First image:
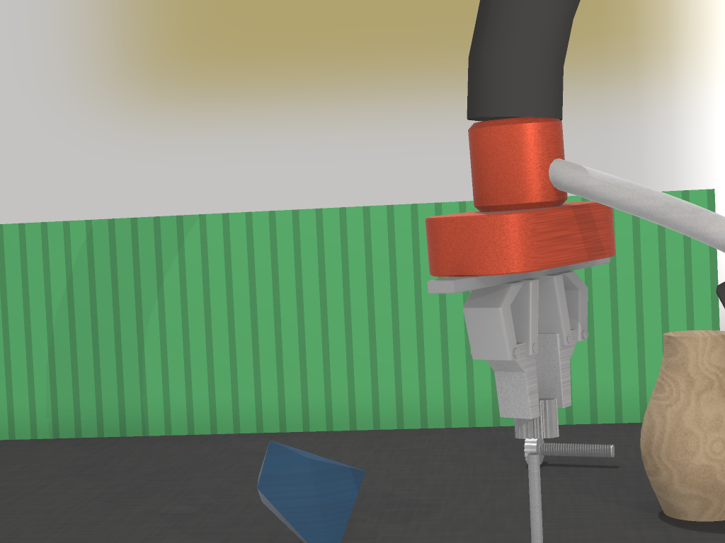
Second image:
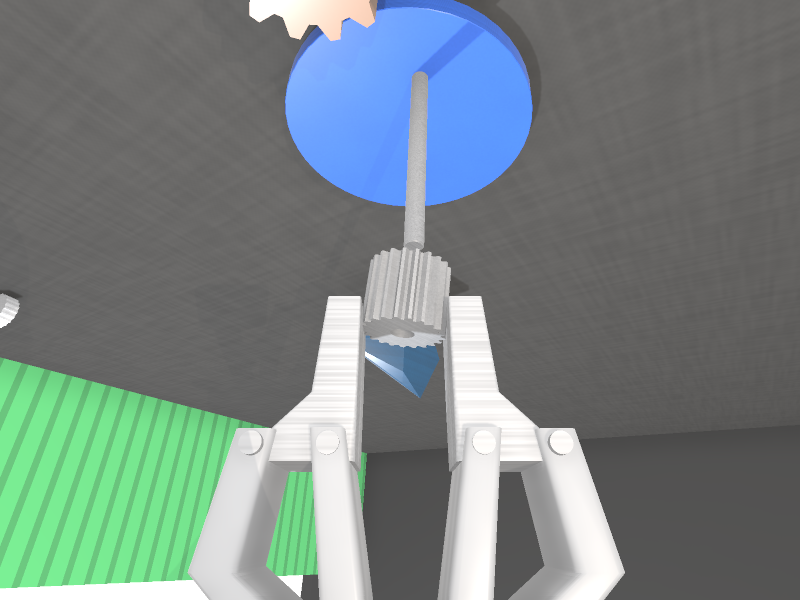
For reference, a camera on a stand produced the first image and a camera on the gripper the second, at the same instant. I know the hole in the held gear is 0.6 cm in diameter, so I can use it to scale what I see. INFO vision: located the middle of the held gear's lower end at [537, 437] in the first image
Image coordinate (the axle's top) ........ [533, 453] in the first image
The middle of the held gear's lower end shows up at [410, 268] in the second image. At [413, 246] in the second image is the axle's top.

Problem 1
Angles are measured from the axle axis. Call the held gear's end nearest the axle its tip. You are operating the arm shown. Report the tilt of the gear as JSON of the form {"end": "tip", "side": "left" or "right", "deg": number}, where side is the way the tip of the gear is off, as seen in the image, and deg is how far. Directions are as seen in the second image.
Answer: {"end": "tip", "side": "right", "deg": 4}
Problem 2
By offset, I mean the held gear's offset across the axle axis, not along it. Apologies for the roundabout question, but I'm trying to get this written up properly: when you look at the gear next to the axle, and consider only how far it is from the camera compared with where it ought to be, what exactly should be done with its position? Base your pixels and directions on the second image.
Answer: Move it farther from the camera
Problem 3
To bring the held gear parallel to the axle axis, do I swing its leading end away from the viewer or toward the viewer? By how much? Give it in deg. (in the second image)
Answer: Away, 3°
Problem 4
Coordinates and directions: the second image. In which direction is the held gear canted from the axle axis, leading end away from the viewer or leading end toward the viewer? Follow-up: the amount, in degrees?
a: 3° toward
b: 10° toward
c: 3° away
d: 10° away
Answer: a
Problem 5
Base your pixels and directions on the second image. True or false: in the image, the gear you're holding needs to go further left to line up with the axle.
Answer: False
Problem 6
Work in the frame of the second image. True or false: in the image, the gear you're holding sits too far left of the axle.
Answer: True
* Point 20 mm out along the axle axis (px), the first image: [531, 412]
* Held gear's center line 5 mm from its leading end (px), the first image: [536, 426]
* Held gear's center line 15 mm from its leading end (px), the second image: [404, 321]
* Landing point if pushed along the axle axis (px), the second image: [411, 242]
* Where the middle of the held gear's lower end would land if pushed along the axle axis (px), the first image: [537, 453]
